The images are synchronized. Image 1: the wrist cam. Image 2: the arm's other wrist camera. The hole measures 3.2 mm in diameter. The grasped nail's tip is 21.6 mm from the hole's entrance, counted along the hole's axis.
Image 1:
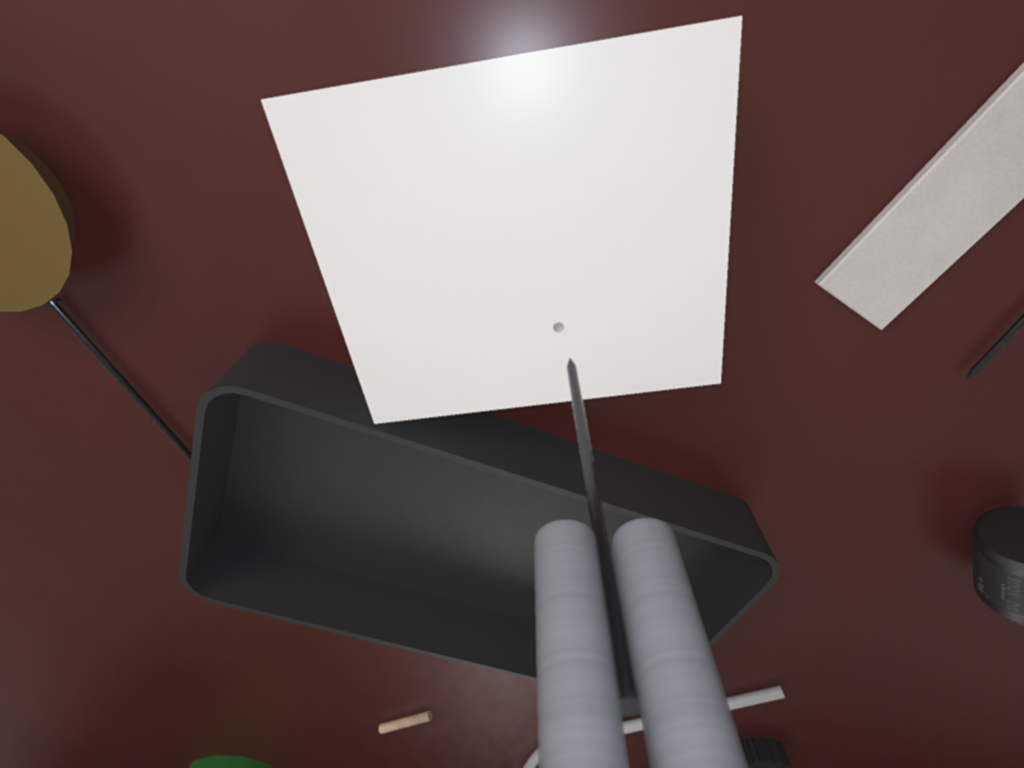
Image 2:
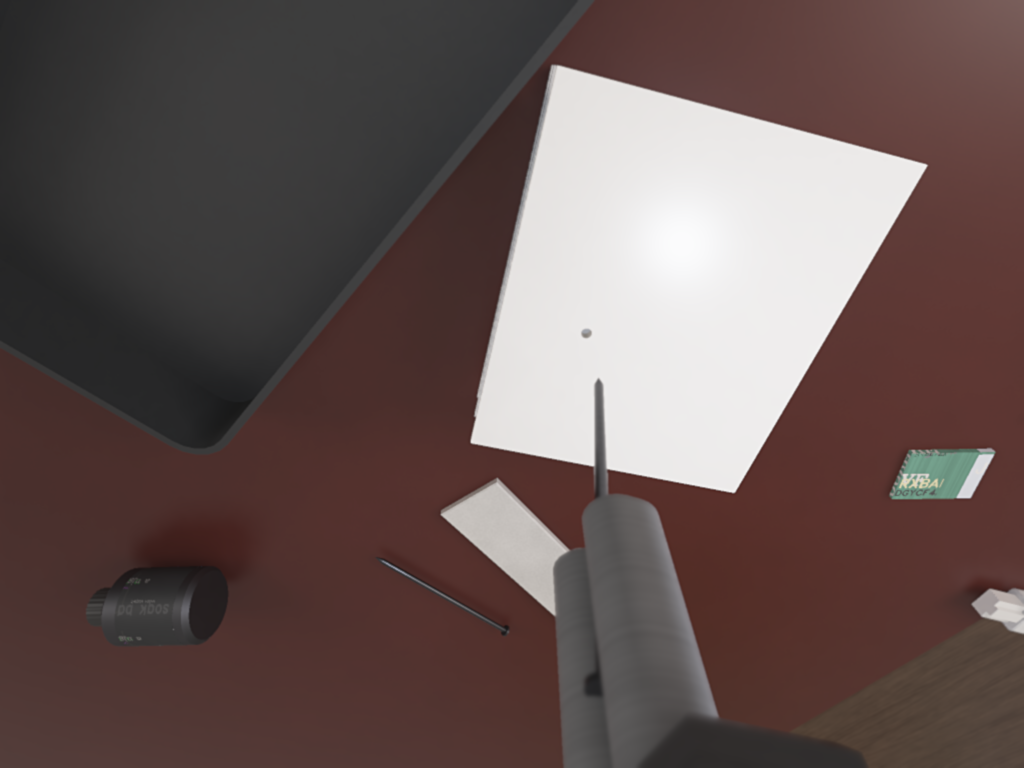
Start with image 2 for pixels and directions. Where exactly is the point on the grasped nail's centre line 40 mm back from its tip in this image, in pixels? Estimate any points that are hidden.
[600, 483]
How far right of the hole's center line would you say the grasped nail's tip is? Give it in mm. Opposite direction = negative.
0.5
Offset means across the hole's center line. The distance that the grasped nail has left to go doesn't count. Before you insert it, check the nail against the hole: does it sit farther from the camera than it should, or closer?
Farther
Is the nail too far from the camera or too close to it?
Too far from the camera, by 2.3 mm.
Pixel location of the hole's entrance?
[586, 333]
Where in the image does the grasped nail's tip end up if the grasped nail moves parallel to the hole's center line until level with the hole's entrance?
[589, 340]
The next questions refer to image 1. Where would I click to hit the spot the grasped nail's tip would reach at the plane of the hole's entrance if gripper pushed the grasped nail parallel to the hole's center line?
[564, 321]
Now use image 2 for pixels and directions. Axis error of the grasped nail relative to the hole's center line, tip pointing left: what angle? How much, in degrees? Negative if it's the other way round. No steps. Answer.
-6
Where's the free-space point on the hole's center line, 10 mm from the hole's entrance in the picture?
[590, 349]
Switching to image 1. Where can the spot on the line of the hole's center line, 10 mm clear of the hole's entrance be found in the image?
[560, 343]
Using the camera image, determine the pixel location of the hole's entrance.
[558, 327]
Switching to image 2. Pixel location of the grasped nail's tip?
[598, 378]
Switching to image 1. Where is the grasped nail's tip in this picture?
[569, 358]
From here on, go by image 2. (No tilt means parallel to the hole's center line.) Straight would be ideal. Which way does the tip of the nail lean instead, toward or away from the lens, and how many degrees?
Away from the lens, 2°
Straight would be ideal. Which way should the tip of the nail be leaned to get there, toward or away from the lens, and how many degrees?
Toward the lens, 2°
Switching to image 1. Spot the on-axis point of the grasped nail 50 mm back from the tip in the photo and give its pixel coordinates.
[597, 522]
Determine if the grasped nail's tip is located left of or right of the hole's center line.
right
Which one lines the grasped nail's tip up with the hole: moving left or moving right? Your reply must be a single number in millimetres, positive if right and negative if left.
-1.8
